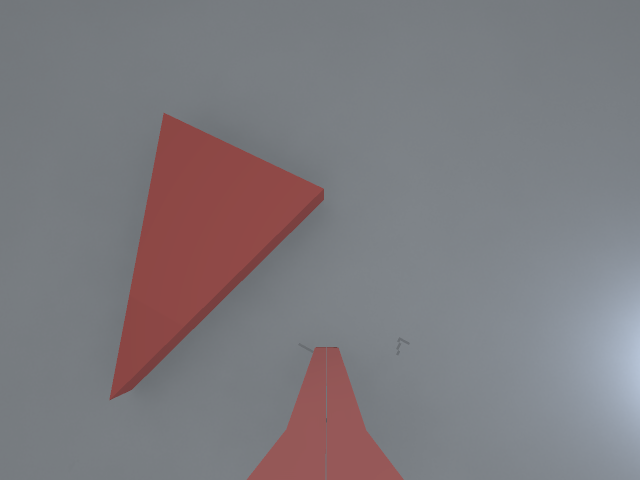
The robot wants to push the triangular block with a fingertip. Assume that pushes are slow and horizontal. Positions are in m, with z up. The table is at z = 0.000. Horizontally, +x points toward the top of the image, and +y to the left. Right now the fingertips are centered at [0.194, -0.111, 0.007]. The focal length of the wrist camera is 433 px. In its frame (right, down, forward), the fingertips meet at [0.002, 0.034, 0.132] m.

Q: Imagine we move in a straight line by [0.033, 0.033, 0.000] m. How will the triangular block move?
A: It slides along with almost no turn.

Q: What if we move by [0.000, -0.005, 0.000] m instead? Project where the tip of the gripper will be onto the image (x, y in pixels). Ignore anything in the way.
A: [342, 352]

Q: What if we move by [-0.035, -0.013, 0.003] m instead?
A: [374, 478]

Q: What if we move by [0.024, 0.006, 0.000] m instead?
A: [308, 273]
